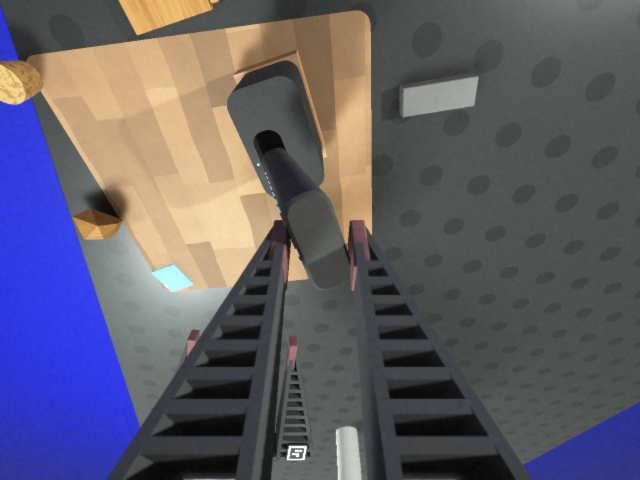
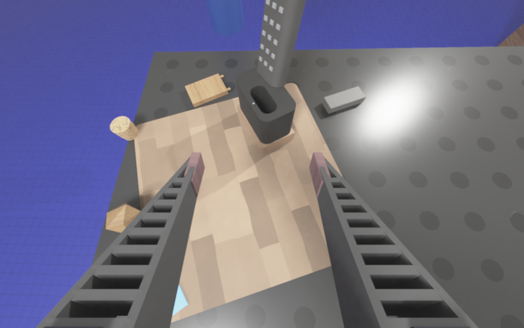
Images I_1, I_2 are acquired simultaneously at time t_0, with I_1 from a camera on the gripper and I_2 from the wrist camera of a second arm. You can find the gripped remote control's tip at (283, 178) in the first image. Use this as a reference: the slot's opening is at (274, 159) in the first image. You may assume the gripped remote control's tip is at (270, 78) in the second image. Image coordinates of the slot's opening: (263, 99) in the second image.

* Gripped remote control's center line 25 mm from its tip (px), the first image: (288, 187)
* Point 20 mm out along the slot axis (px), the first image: (272, 171)
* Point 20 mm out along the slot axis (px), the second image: (263, 87)
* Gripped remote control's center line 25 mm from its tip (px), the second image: (274, 54)
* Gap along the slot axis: 32.0 mm
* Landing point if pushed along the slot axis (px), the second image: (269, 97)
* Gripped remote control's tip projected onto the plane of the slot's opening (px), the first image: (286, 159)
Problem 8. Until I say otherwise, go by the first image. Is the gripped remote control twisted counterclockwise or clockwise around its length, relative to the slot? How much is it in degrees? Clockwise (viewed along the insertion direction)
1° counterclockwise
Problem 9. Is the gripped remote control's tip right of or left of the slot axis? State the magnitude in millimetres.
8.4 mm right
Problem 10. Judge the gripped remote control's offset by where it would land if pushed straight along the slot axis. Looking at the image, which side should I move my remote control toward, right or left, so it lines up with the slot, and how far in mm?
Left, 8.4 mm
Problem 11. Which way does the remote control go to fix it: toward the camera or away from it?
Away from the camera, 2.2 mm.
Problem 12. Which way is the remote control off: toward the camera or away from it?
Toward the camera, 2.2 mm.
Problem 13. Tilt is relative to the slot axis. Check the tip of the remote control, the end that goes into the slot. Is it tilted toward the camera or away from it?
Away from it
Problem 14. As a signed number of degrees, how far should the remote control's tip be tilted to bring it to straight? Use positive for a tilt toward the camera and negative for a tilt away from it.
+17°
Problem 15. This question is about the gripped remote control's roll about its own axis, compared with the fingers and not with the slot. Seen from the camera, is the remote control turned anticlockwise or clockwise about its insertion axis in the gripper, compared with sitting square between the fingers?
Anticlockwise
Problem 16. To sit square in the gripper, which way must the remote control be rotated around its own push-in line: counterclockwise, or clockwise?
It must be rotated clockwise, by 19 degrees.
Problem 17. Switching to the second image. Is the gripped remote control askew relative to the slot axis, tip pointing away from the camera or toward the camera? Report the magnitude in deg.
17° toward
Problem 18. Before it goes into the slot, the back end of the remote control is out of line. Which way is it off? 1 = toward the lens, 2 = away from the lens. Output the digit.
2
